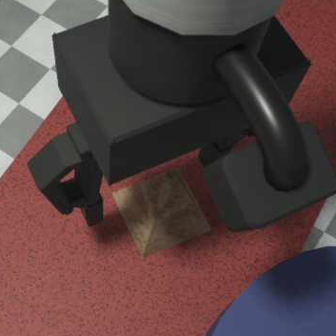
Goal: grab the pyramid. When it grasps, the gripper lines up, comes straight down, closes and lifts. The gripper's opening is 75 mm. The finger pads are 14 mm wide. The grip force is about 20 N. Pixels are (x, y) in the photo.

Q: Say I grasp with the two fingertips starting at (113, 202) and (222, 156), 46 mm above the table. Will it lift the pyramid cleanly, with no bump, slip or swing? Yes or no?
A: Yes
